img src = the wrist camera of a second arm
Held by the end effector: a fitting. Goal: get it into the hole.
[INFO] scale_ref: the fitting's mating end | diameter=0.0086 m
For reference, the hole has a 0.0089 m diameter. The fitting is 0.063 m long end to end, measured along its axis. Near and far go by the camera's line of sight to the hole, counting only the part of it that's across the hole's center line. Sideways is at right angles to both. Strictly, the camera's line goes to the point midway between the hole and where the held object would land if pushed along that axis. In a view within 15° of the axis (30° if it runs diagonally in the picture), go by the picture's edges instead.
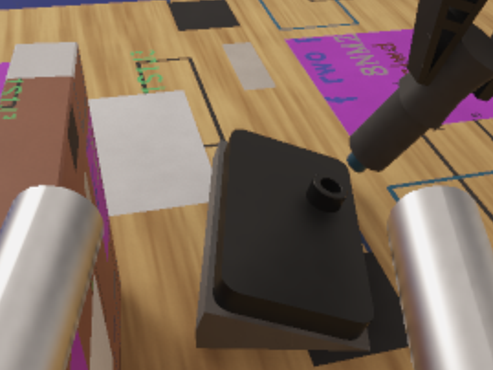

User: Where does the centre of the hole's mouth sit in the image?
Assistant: (331, 185)
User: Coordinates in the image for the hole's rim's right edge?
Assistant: (341, 190)
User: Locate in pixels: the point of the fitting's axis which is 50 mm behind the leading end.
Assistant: (450, 74)
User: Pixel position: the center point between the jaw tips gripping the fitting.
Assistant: (447, 84)
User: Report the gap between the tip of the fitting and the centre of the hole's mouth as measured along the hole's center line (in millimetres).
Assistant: 12 mm
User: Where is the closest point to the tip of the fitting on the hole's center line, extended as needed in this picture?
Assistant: (343, 162)
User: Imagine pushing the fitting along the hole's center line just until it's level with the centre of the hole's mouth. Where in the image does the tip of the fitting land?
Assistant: (342, 187)
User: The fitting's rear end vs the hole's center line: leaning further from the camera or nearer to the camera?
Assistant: nearer
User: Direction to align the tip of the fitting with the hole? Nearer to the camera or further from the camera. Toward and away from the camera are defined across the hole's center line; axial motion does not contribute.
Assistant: nearer
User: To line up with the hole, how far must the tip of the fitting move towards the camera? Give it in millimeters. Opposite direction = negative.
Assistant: 3
